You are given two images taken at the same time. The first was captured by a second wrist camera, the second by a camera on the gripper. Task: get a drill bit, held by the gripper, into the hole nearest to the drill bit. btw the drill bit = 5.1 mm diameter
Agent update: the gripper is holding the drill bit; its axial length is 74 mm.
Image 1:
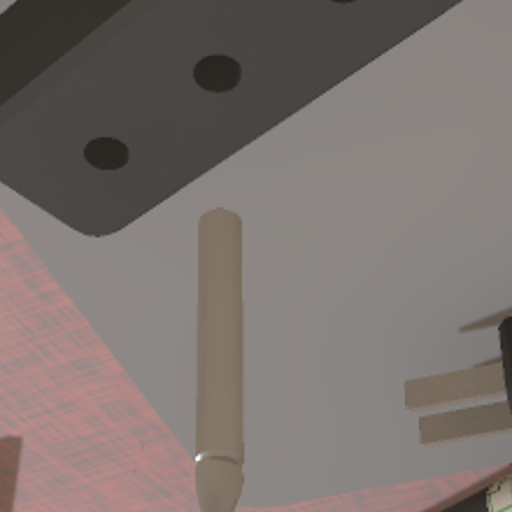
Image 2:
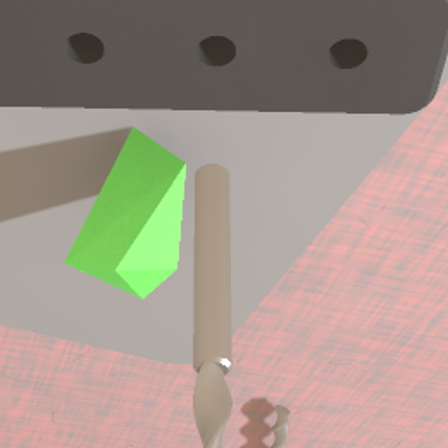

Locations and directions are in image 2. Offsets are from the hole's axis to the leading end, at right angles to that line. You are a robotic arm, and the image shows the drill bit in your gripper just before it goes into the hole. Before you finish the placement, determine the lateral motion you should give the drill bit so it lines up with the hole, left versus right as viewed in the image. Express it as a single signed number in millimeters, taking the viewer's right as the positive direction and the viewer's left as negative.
+1 mm
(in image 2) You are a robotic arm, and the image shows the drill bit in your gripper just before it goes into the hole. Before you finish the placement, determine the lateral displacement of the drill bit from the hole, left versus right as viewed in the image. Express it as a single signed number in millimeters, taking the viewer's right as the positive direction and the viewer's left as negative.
-1 mm
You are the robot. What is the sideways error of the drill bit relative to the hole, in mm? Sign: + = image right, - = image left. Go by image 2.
-1 mm
